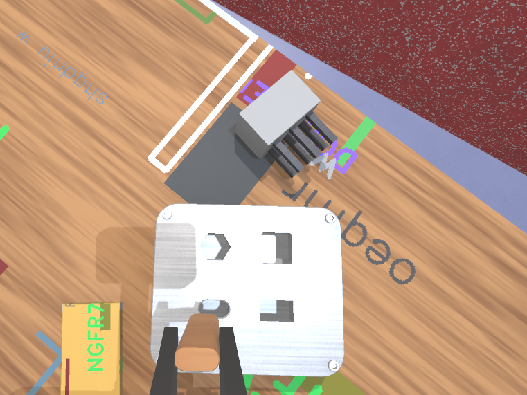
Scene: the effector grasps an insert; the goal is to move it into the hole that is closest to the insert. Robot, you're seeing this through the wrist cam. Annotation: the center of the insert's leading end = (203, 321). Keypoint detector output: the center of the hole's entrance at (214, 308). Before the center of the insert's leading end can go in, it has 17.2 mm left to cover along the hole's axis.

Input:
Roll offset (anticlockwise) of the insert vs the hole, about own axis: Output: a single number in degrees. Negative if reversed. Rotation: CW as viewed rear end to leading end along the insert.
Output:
1.3
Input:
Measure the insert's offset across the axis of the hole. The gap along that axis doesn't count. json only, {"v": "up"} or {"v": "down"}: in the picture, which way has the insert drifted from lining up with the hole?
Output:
{"v": "down"}
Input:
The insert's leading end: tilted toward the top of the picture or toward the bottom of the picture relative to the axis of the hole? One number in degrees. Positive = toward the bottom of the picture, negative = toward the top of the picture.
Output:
0.0
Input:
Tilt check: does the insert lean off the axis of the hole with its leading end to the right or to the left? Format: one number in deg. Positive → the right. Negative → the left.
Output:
2.6
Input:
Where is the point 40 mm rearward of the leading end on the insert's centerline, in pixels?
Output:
(197, 351)
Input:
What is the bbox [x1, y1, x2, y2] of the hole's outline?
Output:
[199, 300, 228, 317]
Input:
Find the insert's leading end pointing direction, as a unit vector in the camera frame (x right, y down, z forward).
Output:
[0.05, 0.12, 0.99]
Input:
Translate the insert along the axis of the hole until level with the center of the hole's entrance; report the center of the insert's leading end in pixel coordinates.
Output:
(203, 313)
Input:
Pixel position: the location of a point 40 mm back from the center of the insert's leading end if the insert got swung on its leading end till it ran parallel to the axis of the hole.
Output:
(204, 351)
